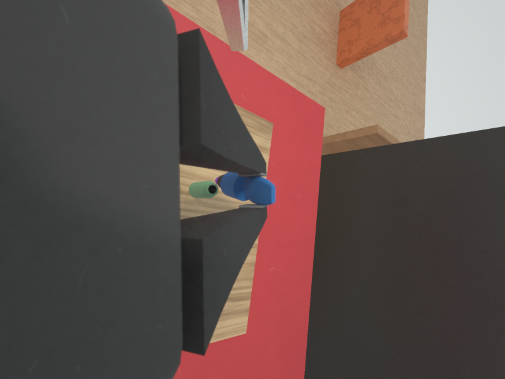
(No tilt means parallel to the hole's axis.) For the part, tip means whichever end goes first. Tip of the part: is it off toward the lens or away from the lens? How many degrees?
Away from the lens, 2°
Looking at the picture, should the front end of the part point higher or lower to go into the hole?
lower
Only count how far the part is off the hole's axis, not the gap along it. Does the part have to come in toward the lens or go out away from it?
in
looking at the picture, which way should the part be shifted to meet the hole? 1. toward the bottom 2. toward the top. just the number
1
